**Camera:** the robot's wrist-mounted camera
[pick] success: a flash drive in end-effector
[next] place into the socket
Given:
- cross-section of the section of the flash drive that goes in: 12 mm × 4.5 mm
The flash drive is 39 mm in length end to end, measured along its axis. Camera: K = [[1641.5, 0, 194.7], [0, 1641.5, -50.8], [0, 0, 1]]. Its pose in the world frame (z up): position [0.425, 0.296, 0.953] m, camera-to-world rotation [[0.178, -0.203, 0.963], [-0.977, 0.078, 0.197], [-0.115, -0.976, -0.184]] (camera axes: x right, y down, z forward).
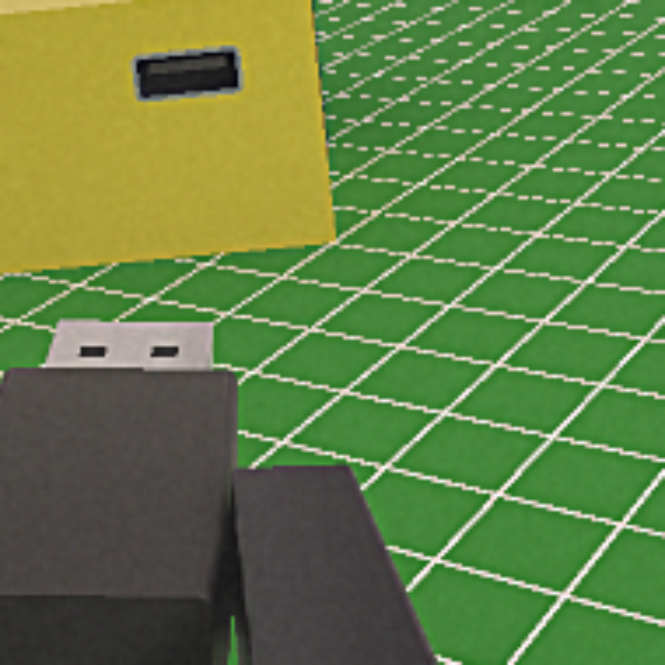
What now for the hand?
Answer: Twist the flash drive 6° counterclockwise, as seen from its tail end. Then push it straight in.
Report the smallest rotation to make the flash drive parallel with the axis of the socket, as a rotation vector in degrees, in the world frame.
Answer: [0, 0, 0]
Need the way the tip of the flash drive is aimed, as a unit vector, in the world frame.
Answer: [0.99, 0.13, 0.00]
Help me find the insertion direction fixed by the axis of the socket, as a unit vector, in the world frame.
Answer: [0.99, 0.14, 0.00]
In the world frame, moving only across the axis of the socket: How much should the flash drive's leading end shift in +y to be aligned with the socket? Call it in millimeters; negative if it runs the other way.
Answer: -0.1
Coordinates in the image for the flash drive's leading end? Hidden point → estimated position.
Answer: [136, 347]
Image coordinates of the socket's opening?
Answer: [187, 73]
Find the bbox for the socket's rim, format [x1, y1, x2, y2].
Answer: [135, 49, 239, 97]
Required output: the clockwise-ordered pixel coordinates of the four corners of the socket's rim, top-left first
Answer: [135, 59], [234, 49], [239, 88], [140, 97]
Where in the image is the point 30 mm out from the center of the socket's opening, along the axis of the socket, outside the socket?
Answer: [173, 148]
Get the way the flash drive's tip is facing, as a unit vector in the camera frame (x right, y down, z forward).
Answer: [0.05, -0.19, 0.98]
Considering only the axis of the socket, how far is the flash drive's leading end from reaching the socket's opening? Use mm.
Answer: 79.5 mm
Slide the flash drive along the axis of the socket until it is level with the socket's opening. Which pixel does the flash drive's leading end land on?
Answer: [186, 74]
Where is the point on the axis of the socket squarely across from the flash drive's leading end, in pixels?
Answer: [137, 347]
